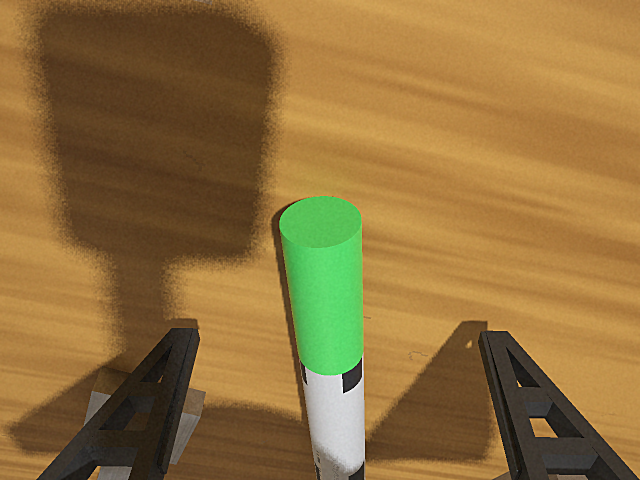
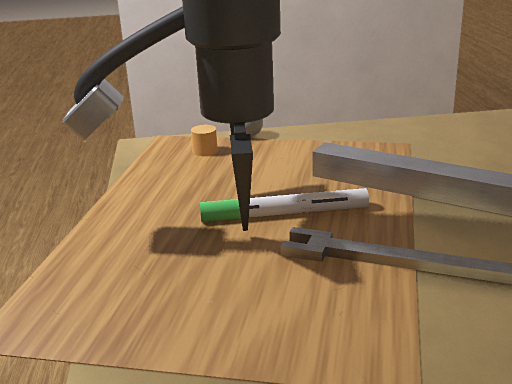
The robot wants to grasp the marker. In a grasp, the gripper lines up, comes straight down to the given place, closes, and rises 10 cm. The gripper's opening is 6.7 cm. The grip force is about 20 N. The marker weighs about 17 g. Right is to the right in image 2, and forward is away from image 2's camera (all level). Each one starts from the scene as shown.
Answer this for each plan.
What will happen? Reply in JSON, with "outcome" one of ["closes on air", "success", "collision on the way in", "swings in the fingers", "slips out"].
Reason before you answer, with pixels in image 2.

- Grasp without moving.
Open fingertips: [241, 190] and [245, 226]
Their height above the table: 0.8 cm
Way in: clear.
The fingers overlap it by 0.8 cm from their tips.
Width at the pads: 1.5 cm
Once gripped, the pads press on it head-on.
Weight: about 17 g
Center of mass: [283, 204], 3.4 cm horizontally from the middle of where it's gripped
The pads can hold that.
Answer: {"outcome": "success"}

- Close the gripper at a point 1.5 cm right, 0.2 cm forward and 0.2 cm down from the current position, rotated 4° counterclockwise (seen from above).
Open fingertips: [255, 190] and [267, 226]
Their height above the table: 0.6 cm
Way in: clear.
The fingers overlap it by 1.0 cm from their tips.
Width at the pads: 1.5 cm
Once gripped, the pads press on it head-on.
Weight: about 17 g
Center of mass: [283, 204], 1.9 cm horizontally from the middle of where it's gripped
The pads can hold that.
Answer: {"outcome": "success"}

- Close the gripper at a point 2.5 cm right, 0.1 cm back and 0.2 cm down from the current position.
Open fingertips: [269, 191] and [276, 227]
Their height above the table: 0.6 cm
Way in: clear.
The fingers overlap it by 1.0 cm from their tips.
Width at the pads: 1.5 cm
Once gripped, the pads press on it head-on.
Weight: about 17 g
Center of mass: [283, 204], 0.9 cm horizontally from the middle of where it's gripped
The pads can hold that.
Answer: {"outcome": "success"}
